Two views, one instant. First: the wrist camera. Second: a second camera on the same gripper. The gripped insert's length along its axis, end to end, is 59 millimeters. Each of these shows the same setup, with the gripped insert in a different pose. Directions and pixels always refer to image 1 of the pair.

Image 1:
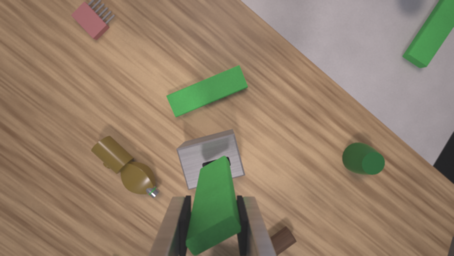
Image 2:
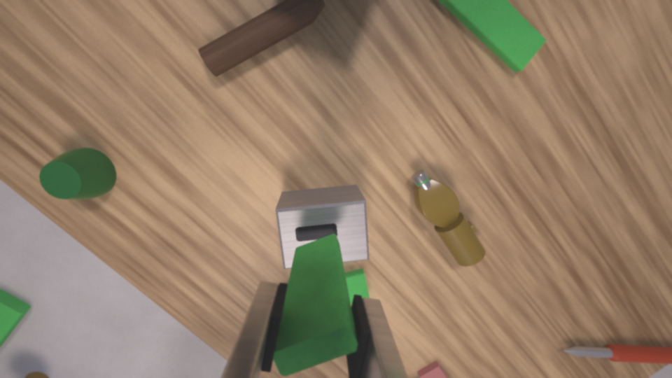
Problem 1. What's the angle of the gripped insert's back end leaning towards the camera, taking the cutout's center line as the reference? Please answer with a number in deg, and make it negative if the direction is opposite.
-4
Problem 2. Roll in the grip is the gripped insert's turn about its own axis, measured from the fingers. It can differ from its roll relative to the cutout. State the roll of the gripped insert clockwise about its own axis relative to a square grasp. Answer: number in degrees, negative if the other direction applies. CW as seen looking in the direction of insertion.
-31
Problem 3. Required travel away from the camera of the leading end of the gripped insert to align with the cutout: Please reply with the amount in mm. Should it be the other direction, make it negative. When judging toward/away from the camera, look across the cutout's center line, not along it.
1.9
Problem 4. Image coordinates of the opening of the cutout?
[216, 164]
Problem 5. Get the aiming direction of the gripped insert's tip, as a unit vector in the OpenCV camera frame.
[-0.05, -0.16, 0.99]

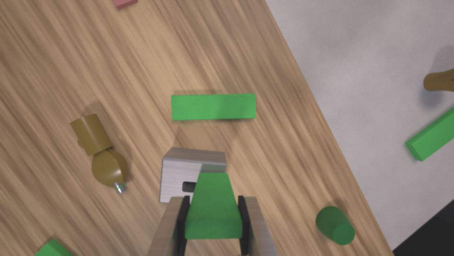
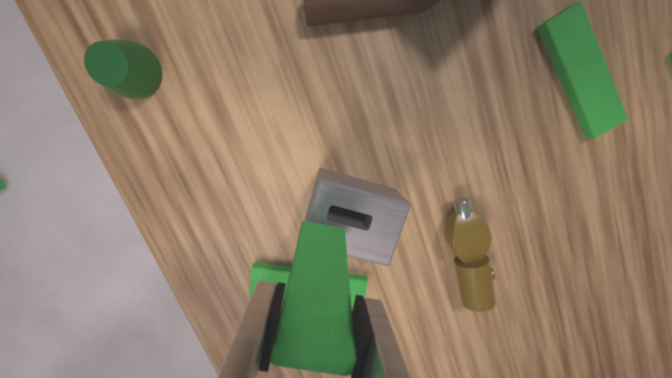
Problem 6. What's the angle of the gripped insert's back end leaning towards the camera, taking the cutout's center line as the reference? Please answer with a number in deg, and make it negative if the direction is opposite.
6
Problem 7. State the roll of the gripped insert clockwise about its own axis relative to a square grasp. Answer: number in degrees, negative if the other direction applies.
0
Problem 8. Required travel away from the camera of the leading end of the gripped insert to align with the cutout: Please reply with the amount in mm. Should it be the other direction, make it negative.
7.8
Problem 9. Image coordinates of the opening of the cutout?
[197, 187]
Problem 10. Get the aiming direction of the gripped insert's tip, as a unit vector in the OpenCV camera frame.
[-0.06, 0.00, 1.00]

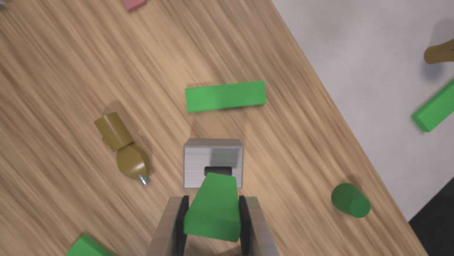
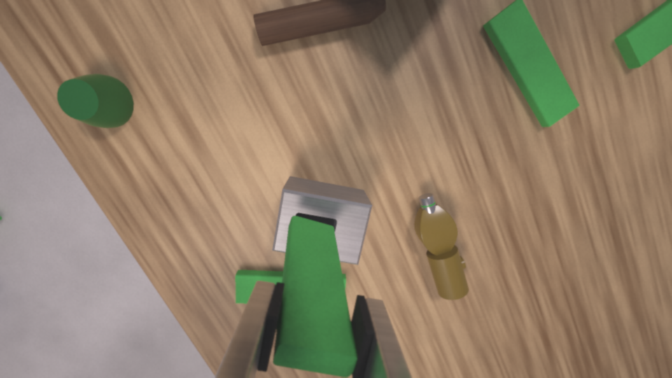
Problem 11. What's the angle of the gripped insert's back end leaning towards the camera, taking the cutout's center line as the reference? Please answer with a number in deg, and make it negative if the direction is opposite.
7
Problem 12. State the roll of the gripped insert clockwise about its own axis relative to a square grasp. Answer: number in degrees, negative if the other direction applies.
8
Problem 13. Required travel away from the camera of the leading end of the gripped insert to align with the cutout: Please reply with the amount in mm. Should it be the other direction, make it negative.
-1.6
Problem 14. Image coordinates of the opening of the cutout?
[218, 171]
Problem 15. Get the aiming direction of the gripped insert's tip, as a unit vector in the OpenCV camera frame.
[0.03, 0.02, 1.00]

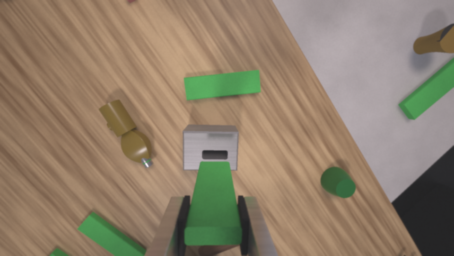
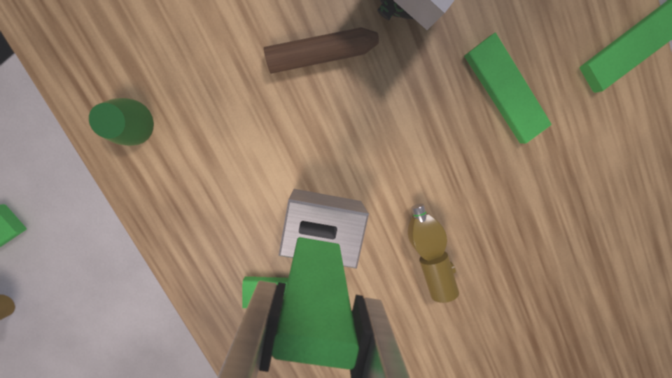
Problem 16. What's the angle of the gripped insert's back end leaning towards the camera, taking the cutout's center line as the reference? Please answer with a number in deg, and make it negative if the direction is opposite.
0
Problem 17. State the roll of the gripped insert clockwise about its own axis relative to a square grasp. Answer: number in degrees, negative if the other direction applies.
0
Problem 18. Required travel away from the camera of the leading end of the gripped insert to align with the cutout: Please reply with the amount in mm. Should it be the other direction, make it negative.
0.0
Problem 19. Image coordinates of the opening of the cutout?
[214, 154]
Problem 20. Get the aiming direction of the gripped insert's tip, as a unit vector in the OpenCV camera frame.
[-0.05, -0.16, 0.99]
